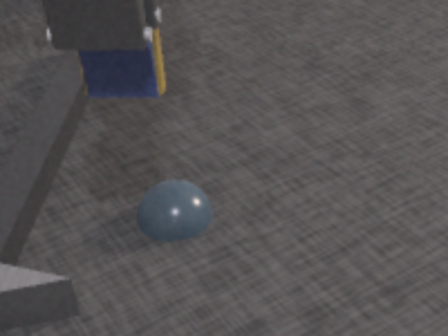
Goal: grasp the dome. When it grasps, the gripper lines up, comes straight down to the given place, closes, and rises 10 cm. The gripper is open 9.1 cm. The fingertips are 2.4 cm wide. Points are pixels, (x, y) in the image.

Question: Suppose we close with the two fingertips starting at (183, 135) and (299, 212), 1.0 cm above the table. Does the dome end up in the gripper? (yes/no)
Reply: no
